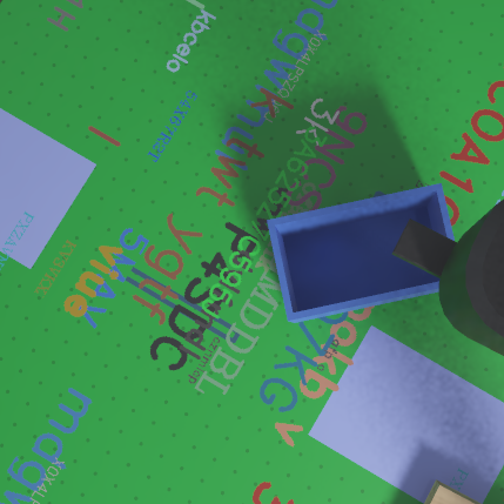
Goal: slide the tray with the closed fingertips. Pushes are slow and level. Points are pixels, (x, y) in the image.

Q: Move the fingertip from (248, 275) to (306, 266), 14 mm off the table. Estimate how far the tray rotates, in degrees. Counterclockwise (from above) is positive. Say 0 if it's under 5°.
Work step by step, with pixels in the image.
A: In the image, it goes mostly right.
The center of mass is at (364, 257).
The push's line passes through the center of mass.
Pushing right, through the center of mass, slides it with almost no turn.
Answer: 0
